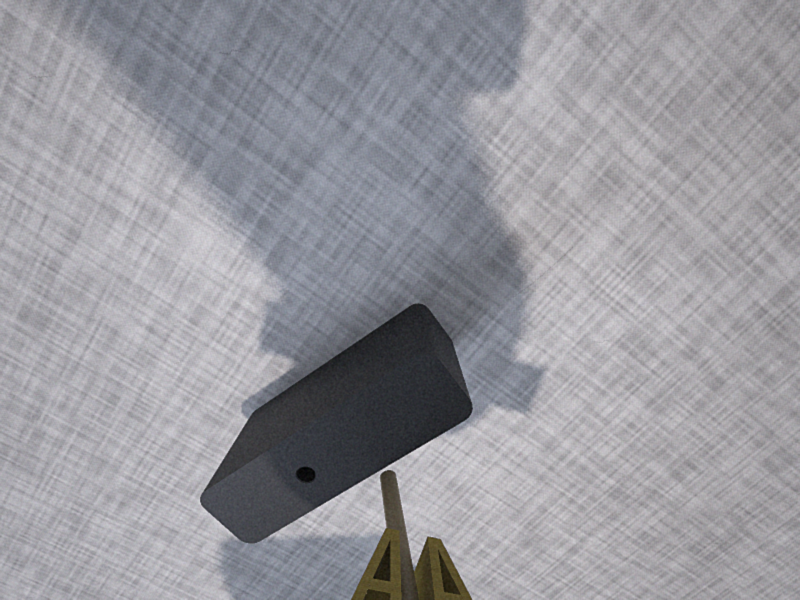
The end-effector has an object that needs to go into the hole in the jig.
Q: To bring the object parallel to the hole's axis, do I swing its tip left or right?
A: Right
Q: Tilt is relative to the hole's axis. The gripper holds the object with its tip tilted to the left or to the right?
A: The tip is tilted to the left.
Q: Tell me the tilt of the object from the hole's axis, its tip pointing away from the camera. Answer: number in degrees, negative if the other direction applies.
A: 0
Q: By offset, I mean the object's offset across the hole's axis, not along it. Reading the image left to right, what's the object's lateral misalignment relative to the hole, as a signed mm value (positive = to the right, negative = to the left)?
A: +24.2 mm
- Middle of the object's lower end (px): [388, 476]
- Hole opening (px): [305, 474]
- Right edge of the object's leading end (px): [396, 476]
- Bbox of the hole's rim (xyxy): [296, 467, 315, 482]
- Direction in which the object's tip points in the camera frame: [-0.15, -0.34, 0.93]
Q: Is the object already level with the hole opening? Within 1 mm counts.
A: Yes
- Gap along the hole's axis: 0.05 cm
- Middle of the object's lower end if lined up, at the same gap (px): [305, 476]
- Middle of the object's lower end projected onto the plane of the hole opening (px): [388, 475]
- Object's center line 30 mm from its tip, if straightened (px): [383, 577]
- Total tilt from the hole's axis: 9°
